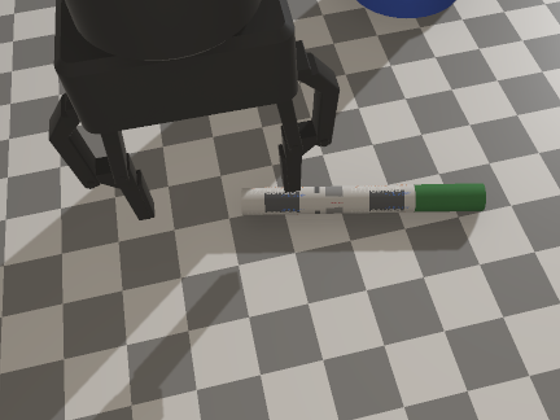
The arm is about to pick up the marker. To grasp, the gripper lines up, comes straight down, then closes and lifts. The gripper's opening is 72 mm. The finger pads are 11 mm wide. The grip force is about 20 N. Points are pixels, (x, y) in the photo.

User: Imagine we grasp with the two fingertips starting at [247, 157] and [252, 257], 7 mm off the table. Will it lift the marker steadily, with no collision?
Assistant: Yes
